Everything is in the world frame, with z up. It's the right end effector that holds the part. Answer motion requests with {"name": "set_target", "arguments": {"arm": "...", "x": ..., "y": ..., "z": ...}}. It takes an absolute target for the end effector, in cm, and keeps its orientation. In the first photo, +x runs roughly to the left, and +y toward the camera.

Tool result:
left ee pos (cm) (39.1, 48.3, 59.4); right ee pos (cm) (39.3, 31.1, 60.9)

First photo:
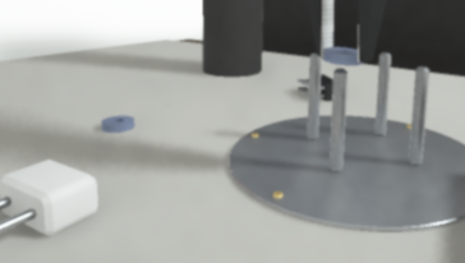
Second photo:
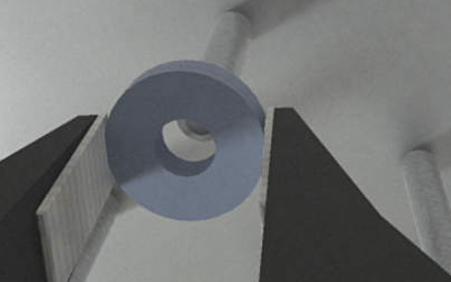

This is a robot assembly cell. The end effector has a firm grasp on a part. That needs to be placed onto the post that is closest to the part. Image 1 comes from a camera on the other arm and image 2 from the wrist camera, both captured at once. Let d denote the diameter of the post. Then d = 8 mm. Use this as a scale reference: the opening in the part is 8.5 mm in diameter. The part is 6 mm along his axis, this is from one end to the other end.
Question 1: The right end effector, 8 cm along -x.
{"name": "set_target", "arguments": {"arm": "right", "x": 31.3, "y": 31.1, "z": 60.9}}
